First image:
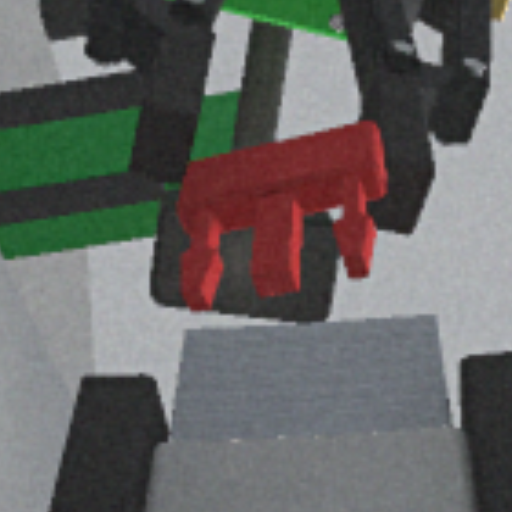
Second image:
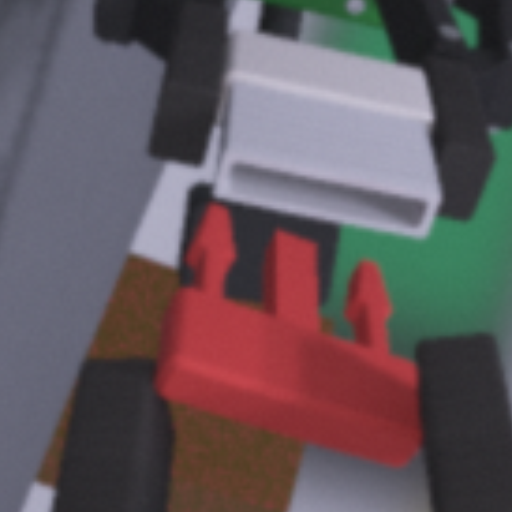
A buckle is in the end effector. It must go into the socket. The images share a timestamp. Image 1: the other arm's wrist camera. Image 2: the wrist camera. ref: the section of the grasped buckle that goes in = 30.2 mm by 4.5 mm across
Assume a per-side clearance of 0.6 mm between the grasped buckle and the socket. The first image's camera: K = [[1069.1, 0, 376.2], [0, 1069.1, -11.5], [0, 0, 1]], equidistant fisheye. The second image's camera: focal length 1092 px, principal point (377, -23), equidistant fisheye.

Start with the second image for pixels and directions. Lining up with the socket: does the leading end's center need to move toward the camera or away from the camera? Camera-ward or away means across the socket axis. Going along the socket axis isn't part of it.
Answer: toward

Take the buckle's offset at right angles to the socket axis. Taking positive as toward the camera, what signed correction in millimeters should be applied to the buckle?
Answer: +1 mm

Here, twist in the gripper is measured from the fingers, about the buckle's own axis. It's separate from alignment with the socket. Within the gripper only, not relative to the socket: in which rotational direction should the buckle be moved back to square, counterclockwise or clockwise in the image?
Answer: Counterclockwise

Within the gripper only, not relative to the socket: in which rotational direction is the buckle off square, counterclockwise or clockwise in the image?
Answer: Clockwise

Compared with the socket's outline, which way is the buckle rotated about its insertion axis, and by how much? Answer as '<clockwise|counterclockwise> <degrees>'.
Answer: clockwise 11

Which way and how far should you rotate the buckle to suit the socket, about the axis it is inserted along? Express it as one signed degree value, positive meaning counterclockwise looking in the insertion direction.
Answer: +11°

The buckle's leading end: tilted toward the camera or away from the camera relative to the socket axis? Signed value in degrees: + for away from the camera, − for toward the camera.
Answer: 0
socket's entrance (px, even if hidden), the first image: (312, 346)
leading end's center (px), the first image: (274, 284)
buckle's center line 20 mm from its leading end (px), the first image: (279, 207)
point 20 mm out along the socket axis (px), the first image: (313, 258)
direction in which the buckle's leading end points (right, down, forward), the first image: [0.04, 0.38, -0.92]
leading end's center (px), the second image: (289, 246)
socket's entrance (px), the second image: (327, 196)
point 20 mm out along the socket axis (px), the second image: (332, 278)
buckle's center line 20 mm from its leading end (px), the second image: (291, 336)
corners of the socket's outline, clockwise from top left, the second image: (232, 160), (430, 201), (419, 229), (224, 190)
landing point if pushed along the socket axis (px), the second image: (289, 204)
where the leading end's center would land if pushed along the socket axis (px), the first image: (271, 332)
